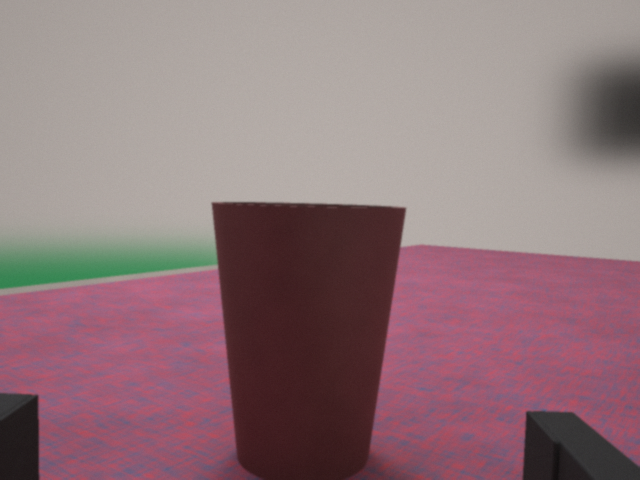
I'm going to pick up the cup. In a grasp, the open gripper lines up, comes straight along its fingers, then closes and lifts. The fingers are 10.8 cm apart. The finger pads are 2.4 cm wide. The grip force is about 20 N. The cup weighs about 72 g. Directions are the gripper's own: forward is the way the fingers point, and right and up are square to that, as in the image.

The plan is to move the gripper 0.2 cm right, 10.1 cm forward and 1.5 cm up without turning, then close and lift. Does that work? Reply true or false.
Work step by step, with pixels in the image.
Open fingertips: (169, 299) and (446, 308)
Their height above the table: 6.5 cm
Way in: clear.
The fingers overlap it by 2.5 cm from their tips.
Width at the pads: 6.6 cm
Once gripped, the pads press on it about 20° from head-on.
Weight: about 72 g
Center of mass: (305, 336)
The pads can hold that.
Answer: true

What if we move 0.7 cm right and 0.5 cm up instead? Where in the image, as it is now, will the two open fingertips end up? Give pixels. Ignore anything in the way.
(68, 427) and (554, 443)

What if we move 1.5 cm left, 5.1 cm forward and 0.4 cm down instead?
(72, 387) and (420, 399)

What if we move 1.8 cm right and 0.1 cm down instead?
(120, 454) and (605, 471)
